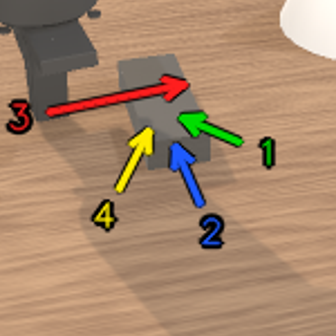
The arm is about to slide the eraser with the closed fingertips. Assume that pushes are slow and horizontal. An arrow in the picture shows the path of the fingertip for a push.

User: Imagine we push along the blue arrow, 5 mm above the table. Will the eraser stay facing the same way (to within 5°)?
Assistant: Yes.
